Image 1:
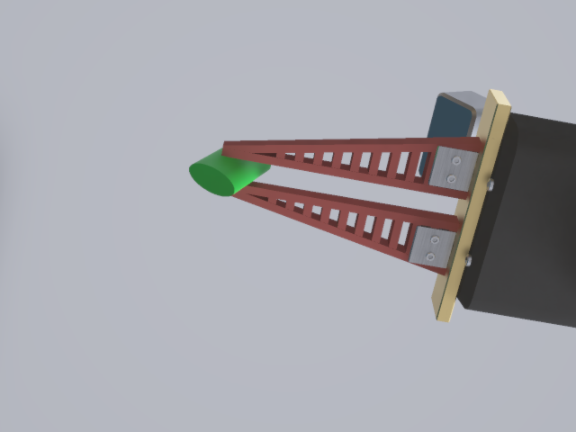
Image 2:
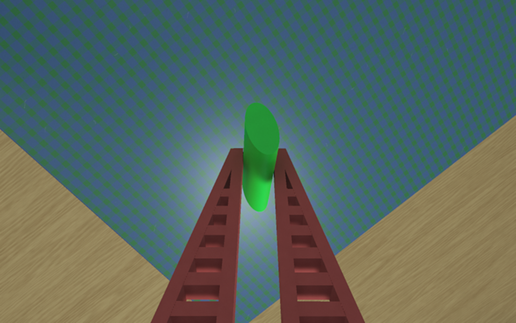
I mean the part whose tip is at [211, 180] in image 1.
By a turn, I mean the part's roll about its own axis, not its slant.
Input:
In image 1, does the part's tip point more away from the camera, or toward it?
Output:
toward
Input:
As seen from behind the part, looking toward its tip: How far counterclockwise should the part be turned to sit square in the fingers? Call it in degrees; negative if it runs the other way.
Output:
-12.9
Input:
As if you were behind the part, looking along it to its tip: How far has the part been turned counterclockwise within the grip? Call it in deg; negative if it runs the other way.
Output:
12.9
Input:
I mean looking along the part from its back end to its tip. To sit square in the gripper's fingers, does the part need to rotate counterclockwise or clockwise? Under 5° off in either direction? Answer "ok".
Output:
clockwise
